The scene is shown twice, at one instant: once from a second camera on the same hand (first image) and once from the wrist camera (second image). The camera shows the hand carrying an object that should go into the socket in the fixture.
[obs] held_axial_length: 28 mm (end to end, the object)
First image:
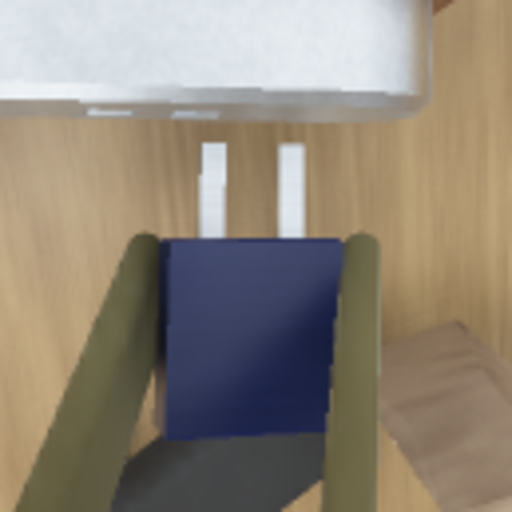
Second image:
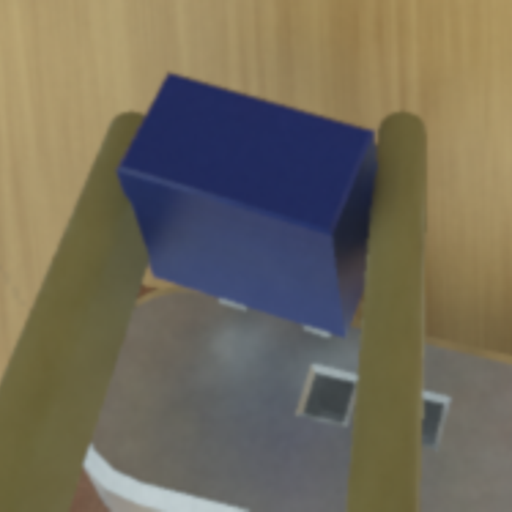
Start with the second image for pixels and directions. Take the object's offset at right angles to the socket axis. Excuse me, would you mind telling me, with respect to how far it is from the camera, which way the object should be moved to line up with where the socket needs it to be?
Nearer the camera
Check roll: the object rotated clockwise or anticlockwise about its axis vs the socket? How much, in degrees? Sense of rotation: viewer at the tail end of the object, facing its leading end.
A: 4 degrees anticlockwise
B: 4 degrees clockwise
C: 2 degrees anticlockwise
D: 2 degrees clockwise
B
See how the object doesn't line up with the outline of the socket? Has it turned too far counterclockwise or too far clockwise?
clockwise
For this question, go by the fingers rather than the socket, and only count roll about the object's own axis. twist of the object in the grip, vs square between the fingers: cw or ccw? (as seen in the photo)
cw
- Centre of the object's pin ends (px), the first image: (251, 145)
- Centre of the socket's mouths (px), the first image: (153, 113)
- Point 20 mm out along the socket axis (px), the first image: (146, 327)
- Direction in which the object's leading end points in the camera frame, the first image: [0.00, -0.99, 0.17]
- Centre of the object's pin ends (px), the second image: (279, 307)
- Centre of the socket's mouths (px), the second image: (373, 406)
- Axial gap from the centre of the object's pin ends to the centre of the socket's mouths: 2.5 mm
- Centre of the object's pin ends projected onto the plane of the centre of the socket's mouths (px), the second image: (281, 319)
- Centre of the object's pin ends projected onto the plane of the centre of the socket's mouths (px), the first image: (251, 120)
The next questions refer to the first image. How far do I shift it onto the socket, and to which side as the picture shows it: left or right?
9.6 mm to the left
